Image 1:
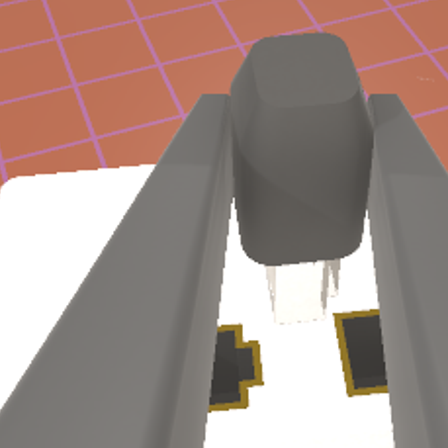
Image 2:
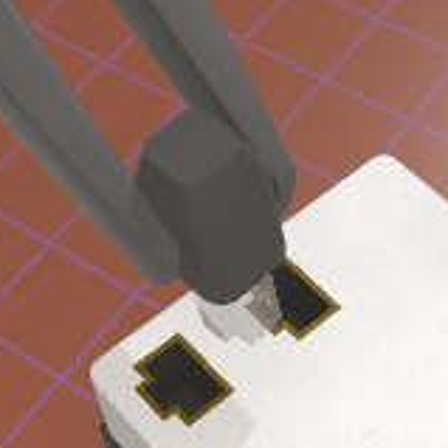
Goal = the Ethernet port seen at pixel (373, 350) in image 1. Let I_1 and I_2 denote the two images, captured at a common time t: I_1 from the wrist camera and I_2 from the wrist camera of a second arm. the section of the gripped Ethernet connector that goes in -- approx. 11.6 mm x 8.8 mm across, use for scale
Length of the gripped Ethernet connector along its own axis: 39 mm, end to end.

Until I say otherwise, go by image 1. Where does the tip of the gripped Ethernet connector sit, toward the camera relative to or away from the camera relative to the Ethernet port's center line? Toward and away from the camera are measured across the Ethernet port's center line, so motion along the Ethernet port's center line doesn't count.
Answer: Away
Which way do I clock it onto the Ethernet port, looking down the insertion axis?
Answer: Clockwise
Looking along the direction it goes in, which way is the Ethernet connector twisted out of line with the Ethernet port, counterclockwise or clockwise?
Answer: It's twisted 3° counterclockwise out of line.
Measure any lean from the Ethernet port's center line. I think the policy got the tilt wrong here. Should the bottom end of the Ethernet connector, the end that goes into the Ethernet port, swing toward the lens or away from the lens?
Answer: toward
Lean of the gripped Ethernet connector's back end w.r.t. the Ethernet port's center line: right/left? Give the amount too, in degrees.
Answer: 3° right
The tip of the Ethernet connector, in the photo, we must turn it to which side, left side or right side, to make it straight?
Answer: right
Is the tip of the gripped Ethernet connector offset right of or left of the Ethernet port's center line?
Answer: Left
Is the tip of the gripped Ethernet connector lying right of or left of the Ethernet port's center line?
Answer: Left
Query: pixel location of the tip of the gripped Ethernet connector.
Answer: (292, 287)
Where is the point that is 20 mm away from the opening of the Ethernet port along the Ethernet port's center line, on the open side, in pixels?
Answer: (377, 253)
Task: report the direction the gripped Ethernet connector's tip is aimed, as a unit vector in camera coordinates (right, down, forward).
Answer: [-0.03, 0.67, 0.74]
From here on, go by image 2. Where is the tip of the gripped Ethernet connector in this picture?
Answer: (241, 311)
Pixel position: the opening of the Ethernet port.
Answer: (183, 378)
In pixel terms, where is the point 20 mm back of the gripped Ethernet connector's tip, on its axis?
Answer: (218, 233)
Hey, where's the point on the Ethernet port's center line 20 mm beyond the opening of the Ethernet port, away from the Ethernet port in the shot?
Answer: (168, 312)
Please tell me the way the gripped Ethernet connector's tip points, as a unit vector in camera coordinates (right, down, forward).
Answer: [0.13, 0.63, 0.76]
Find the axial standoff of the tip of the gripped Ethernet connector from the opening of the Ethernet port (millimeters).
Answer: 11.9
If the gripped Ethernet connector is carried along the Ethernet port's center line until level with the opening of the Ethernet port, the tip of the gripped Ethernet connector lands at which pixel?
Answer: (246, 350)
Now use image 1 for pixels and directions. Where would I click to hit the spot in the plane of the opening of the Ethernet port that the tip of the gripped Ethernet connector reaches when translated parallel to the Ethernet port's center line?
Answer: (295, 342)
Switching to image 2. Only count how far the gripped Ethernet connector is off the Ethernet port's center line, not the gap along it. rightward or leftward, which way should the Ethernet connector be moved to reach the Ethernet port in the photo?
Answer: leftward
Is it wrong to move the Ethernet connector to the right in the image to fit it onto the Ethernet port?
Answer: Yes
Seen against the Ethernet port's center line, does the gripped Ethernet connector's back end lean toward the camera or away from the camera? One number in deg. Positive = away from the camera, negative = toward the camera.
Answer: +3
